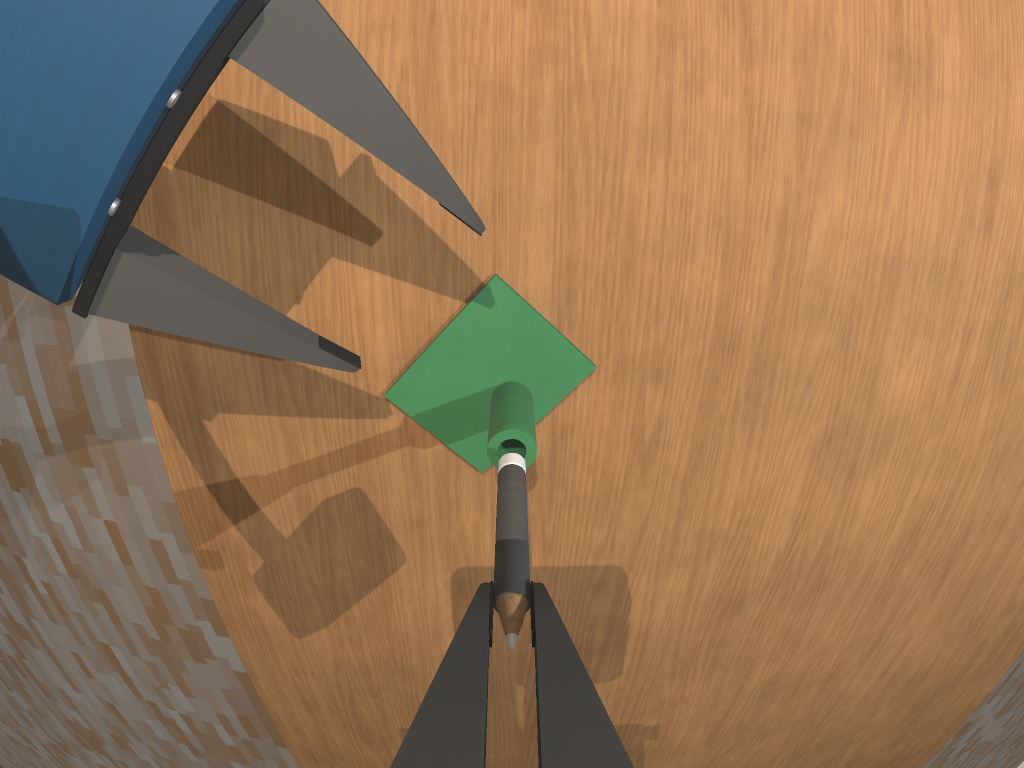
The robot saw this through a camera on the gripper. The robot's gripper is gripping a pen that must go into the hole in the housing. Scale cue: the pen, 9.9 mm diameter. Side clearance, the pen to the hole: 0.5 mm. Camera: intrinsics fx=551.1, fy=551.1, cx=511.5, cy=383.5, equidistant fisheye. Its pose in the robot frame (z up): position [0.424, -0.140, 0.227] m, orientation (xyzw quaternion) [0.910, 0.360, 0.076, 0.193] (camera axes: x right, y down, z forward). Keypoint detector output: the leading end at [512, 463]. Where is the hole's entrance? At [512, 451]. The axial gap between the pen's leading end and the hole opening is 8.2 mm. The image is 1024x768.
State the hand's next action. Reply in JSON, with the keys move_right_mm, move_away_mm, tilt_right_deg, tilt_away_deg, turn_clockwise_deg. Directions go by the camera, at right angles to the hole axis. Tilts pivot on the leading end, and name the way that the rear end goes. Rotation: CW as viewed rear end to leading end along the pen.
{"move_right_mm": 0.0, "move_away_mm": 0.0, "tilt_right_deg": 0, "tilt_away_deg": 0, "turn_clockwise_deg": 0}

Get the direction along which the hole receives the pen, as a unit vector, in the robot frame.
[0.00, 0.00, -1.00]

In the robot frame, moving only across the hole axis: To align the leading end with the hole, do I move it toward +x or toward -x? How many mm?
0 mm

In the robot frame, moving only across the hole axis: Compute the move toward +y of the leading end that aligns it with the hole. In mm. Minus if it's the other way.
0
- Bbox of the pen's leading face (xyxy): [501, 453, 522, 471]
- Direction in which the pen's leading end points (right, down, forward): [0.00, -0.41, 0.91]
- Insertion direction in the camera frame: [0.00, -0.41, 0.91]
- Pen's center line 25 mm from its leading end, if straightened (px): [512, 503]
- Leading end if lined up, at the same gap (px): [512, 462]
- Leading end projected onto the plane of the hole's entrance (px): [512, 451]
